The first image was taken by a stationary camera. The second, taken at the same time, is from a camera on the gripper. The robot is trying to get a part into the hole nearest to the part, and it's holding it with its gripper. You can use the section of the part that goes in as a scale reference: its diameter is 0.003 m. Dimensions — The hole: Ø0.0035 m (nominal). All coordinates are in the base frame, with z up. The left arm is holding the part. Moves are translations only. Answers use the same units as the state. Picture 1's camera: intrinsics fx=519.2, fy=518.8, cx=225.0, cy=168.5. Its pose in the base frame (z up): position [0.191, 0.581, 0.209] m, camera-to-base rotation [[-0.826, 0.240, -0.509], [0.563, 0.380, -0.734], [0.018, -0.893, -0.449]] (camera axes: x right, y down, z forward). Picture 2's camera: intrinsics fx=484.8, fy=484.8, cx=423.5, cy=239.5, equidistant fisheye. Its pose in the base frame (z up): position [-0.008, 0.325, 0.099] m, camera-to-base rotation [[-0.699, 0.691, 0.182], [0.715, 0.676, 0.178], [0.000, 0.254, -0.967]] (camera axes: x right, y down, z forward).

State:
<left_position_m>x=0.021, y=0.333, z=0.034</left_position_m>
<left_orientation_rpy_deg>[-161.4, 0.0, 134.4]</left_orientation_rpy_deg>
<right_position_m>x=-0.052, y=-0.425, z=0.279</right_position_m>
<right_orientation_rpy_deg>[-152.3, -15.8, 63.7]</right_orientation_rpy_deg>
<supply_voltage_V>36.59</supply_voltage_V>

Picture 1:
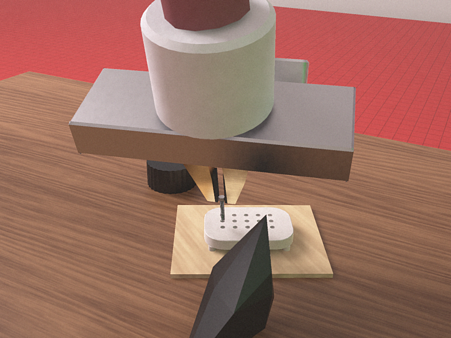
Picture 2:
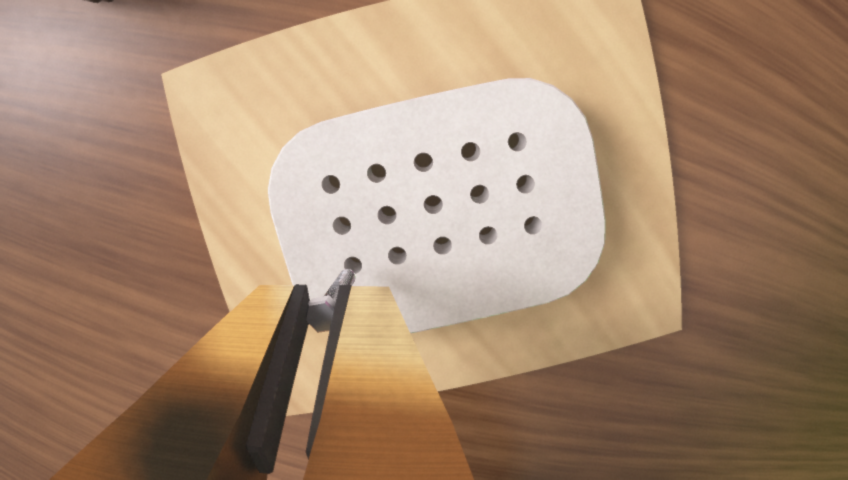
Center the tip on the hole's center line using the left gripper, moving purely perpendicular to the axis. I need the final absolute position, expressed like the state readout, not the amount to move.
x=0.021, y=0.333, z=0.034

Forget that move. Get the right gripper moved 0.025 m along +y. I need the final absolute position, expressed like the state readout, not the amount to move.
x=-0.052, y=-0.400, z=0.279
